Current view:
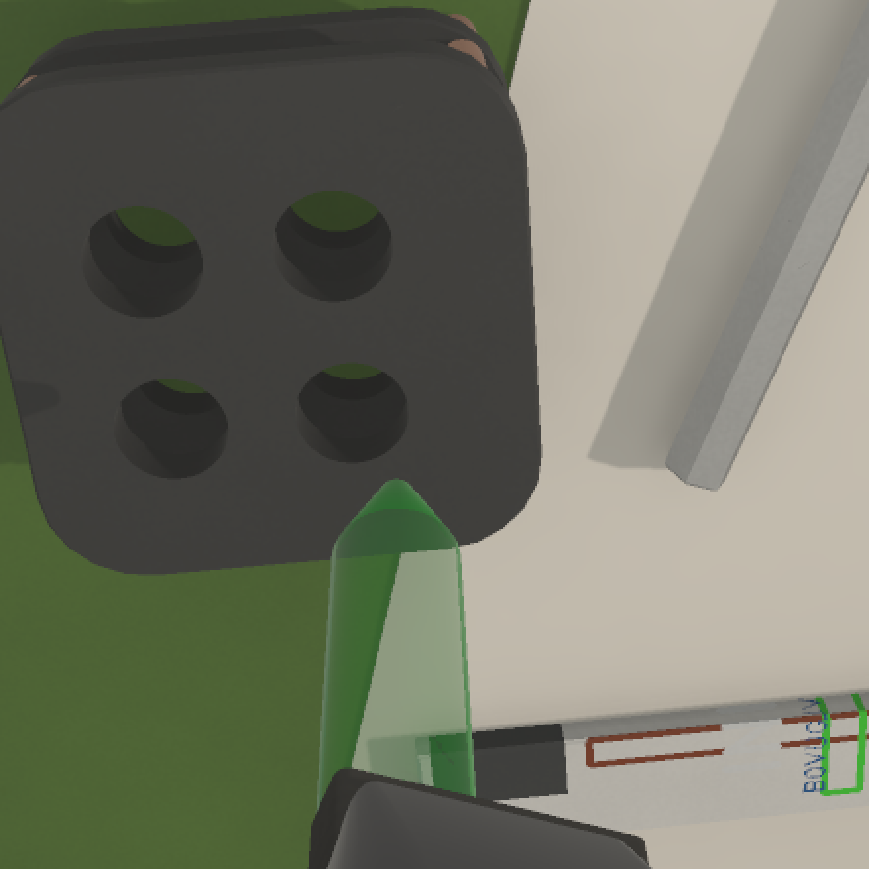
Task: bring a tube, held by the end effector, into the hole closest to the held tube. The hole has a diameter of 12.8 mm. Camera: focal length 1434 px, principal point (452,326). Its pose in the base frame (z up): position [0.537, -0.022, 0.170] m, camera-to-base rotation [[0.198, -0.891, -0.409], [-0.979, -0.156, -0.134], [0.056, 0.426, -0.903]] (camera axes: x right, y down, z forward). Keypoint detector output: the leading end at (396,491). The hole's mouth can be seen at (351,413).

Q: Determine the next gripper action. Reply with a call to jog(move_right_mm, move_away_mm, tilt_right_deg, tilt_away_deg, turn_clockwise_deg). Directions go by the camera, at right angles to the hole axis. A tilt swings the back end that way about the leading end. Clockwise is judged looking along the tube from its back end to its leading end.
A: jog(-4.5, 4.3, 1, -4, 0)

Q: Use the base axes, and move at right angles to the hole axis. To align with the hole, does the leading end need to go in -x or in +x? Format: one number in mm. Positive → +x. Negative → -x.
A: -5

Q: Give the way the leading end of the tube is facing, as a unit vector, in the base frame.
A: [0.08, -0.01, -1.00]

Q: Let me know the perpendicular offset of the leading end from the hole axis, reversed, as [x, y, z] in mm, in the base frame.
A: [-5.1, 3.7, 0.0]
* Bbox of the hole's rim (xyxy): [294, 363, 408, 462]
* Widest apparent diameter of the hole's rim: 114 px
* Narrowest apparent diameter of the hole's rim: 99 px
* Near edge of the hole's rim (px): (351,363)
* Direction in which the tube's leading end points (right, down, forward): [-0.03, -0.50, 0.87]
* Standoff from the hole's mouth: 24 mm
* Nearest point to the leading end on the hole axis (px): (350,530)
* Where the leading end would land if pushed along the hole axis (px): (392,379)
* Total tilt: 4.6°
